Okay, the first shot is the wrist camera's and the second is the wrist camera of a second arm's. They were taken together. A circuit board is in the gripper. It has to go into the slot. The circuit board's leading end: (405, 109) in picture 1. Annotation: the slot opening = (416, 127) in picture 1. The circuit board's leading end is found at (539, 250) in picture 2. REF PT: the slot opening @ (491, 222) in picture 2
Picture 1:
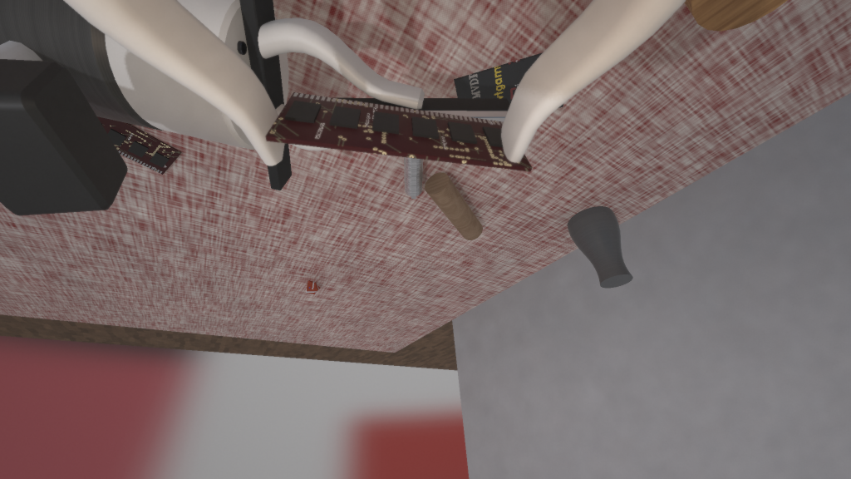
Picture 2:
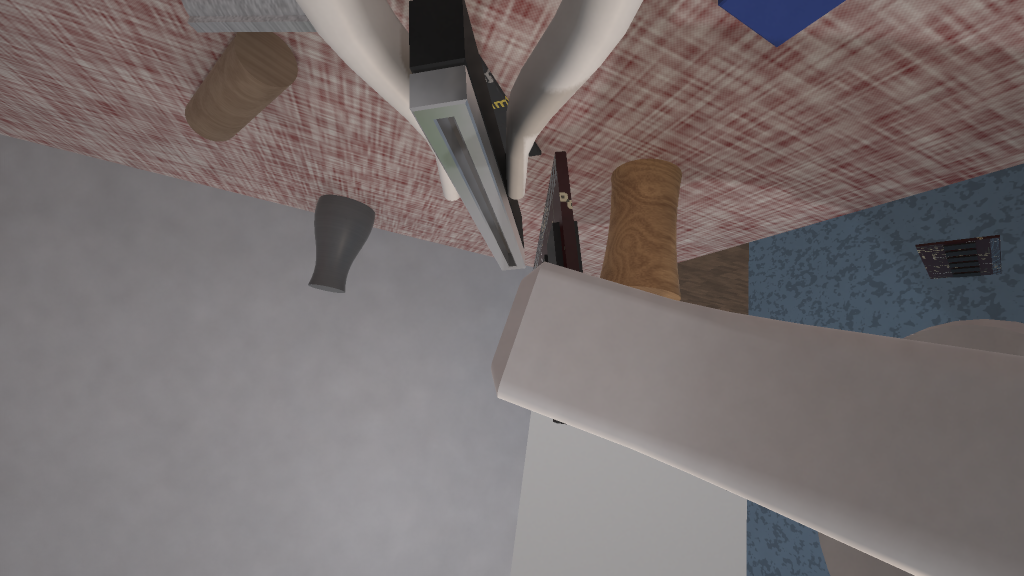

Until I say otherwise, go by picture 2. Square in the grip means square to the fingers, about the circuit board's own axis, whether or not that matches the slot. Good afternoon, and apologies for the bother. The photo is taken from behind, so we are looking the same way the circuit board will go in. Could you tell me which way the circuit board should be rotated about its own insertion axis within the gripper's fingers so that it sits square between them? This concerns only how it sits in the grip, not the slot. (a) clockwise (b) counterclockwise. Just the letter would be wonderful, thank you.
b
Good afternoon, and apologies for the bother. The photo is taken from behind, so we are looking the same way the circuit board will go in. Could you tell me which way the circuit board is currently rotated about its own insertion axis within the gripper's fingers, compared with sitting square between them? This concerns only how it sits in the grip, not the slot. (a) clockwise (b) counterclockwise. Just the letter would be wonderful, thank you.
a
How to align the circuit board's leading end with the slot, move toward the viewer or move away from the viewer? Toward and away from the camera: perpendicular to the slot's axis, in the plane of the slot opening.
away
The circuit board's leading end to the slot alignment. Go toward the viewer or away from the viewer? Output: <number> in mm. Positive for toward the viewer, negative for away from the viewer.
-6.5
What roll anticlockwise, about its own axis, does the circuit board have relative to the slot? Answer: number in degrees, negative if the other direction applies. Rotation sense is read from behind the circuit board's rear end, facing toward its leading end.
-8
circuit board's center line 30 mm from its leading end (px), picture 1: (407, 145)
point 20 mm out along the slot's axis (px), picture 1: (418, 148)
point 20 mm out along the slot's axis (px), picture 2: (495, 292)
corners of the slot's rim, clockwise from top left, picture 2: (437, 124), (453, 121), (516, 266), (508, 266)
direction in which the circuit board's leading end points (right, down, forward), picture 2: [-0.06, -0.97, 0.25]
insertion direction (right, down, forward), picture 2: [-0.07, -0.97, 0.25]
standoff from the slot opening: 11.6 mm
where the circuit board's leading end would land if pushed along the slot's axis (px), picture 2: (535, 208)
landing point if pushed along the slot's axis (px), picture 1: (404, 99)
